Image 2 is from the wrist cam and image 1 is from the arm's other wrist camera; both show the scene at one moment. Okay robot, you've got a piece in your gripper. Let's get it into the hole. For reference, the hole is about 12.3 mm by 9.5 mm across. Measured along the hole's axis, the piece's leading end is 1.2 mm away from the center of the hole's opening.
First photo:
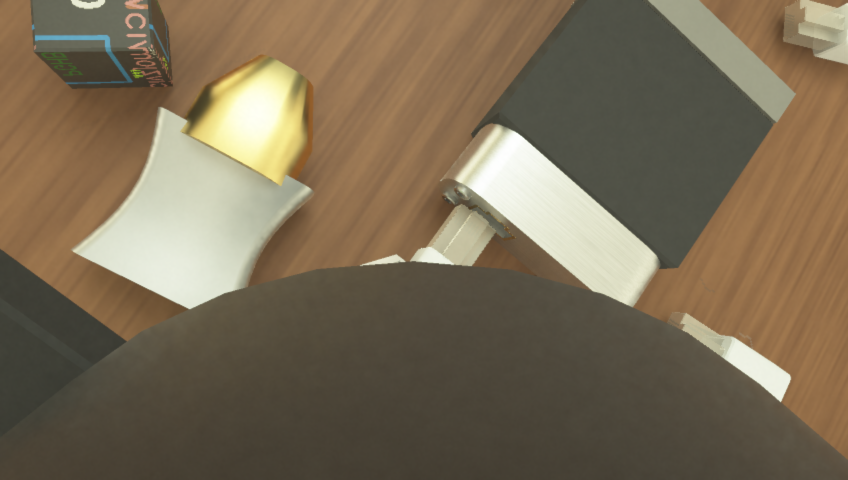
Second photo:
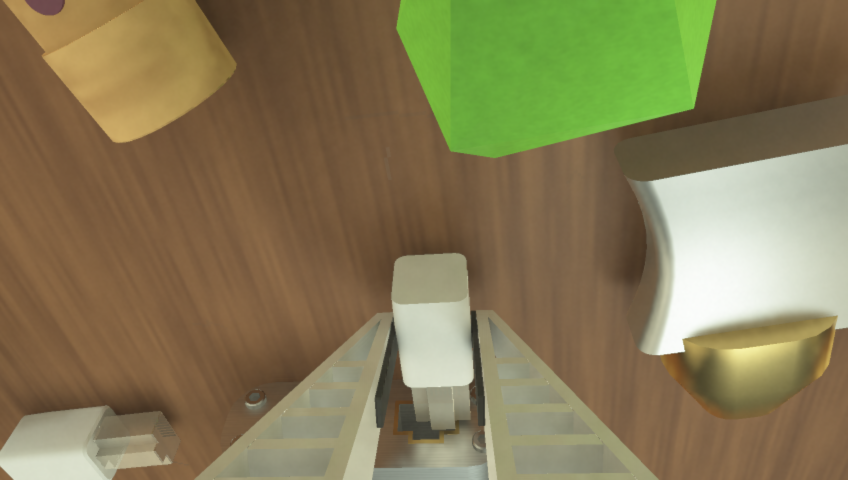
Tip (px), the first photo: [476, 218]
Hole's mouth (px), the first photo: [490, 222]
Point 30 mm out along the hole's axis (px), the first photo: [423, 312]
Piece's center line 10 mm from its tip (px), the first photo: [454, 247]
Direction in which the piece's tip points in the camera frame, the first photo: [0.58, -0.79, 0.19]
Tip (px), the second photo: [443, 408]
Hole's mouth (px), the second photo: [426, 417]
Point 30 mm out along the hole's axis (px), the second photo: [418, 316]
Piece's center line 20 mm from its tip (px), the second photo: [436, 344]
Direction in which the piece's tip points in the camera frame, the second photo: [0.08, 0.80, 0.59]
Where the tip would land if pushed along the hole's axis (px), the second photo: [443, 412]
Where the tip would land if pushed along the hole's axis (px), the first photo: [478, 214]

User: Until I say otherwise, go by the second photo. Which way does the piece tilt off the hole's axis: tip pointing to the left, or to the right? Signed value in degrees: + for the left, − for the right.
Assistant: -1.8

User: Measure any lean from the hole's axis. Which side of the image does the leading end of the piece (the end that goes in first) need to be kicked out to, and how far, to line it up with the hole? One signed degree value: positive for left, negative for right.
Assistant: 1.8°

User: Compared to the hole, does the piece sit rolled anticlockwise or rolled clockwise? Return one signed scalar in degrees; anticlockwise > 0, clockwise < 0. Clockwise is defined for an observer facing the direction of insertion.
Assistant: 0.0

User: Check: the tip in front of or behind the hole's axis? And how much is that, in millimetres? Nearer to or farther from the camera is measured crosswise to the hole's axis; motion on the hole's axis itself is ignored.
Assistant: 0.9 mm behind

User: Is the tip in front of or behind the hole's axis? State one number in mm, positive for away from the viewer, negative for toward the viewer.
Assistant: 0.9

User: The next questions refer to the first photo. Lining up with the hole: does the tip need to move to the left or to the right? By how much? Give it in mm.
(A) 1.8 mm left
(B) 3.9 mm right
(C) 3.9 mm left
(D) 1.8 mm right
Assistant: B
